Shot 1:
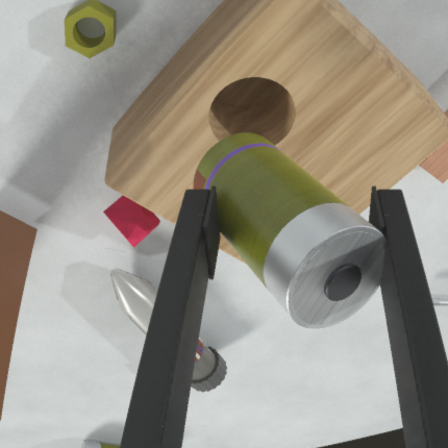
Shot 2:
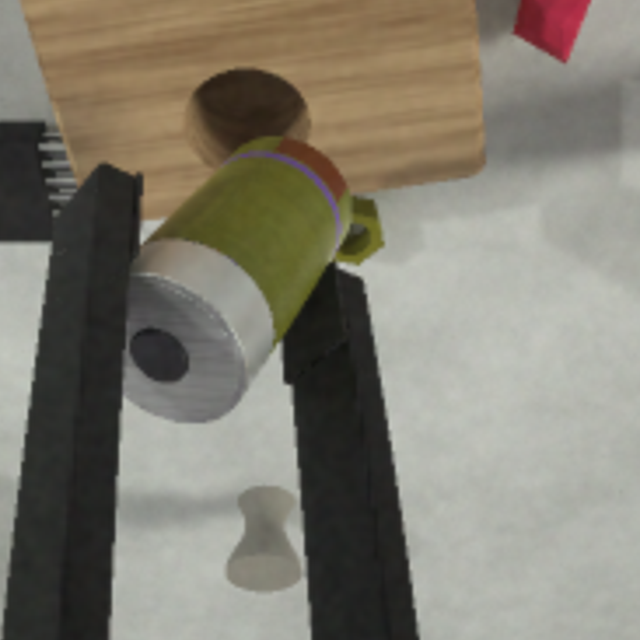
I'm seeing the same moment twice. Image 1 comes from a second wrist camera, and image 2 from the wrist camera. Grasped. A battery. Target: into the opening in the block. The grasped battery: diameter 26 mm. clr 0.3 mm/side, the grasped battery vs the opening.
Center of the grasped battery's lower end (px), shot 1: (237, 176)
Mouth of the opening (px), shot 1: (252, 116)
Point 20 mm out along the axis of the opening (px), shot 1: (260, 152)
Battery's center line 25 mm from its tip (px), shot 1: (282, 221)
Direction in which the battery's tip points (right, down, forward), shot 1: [-0.51, -0.50, 0.71]
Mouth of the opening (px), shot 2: (246, 125)
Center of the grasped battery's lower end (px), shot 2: (285, 200)
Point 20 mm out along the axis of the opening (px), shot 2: (243, 178)
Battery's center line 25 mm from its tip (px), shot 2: (232, 267)
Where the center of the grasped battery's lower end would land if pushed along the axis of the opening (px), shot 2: (284, 130)
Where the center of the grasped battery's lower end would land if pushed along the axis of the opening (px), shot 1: (229, 128)
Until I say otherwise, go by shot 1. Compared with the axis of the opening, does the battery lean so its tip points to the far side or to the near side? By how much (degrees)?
4° to the far side
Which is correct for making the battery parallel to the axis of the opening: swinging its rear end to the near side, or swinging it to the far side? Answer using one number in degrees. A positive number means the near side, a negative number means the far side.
-4
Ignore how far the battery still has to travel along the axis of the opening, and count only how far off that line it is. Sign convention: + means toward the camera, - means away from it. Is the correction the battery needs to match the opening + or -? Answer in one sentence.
The correction is +.
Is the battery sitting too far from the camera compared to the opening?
Yes
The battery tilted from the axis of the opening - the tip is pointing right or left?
Left
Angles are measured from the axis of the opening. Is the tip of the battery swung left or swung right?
It's swung left.
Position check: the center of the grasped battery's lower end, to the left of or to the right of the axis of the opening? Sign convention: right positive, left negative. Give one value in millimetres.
-7.5
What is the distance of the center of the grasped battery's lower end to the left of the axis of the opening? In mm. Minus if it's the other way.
7.5
